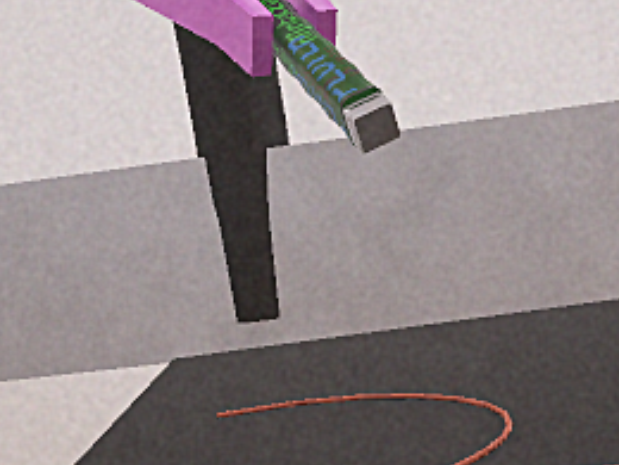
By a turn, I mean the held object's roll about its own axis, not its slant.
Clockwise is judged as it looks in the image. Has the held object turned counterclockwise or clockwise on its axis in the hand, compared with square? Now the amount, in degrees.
20° counterclockwise
